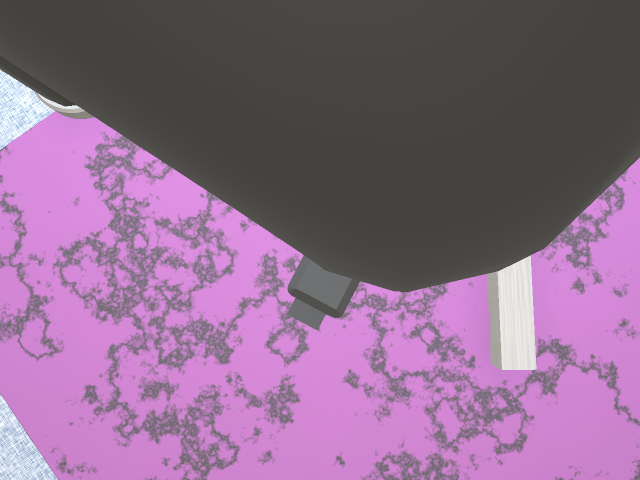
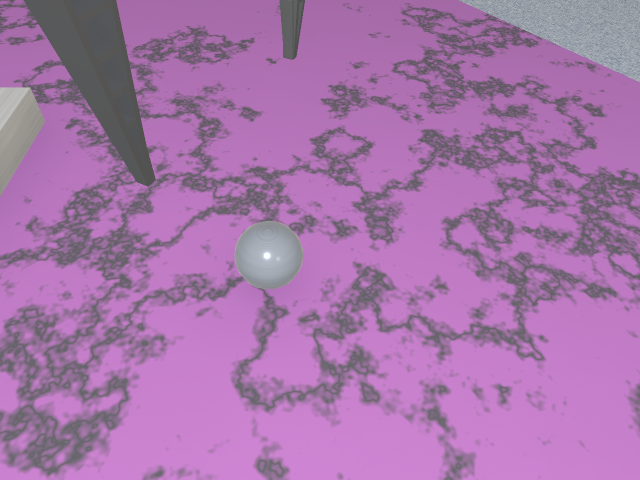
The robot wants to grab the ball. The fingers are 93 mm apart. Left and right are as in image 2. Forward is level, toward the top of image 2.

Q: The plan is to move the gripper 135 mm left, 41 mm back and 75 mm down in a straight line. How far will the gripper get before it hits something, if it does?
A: All the way
